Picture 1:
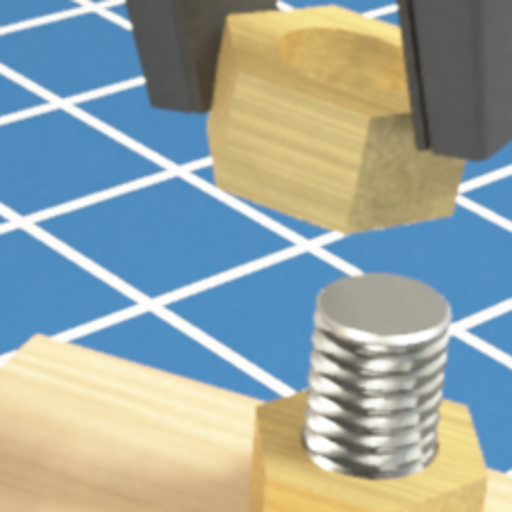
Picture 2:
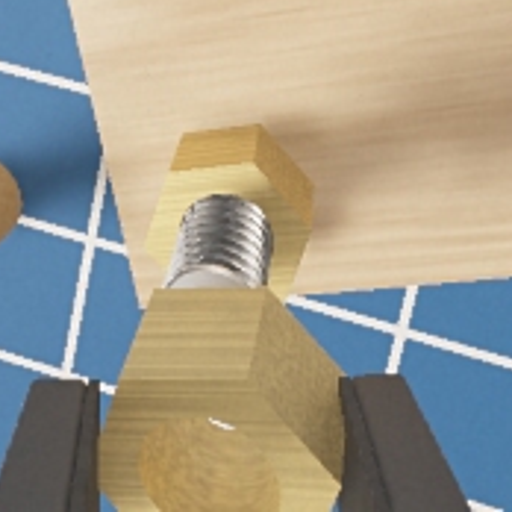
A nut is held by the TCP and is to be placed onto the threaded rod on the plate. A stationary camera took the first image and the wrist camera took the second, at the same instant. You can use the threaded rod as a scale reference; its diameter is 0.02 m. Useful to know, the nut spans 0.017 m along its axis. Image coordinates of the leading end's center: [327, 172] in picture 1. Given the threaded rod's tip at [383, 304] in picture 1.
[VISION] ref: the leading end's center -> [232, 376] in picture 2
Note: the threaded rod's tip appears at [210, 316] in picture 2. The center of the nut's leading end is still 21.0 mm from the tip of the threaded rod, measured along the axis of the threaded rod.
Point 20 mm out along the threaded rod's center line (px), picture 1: [396, 177]
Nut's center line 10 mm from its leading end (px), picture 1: [341, 106]
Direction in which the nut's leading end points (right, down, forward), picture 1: [-0.20, 0.88, 0.43]
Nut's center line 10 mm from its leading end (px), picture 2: [219, 434]
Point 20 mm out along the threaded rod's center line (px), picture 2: [191, 405]
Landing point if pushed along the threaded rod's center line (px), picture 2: [246, 285]
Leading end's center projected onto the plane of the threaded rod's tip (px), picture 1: [315, 305]

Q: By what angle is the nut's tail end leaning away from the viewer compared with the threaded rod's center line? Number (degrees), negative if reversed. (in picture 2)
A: 5

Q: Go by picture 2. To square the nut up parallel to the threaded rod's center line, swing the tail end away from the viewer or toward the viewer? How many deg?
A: 5 degrees toward

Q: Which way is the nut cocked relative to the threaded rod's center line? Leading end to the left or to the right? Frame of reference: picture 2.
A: Right

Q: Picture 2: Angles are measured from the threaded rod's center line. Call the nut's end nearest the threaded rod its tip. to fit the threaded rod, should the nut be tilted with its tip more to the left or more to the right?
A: left

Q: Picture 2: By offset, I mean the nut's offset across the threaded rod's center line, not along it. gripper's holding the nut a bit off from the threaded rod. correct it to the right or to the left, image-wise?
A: to the left

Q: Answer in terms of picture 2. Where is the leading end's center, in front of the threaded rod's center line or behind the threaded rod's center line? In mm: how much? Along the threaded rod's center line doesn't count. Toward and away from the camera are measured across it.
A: 8.0 mm in front

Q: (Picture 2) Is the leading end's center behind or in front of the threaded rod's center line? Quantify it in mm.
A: 8.0 mm in front
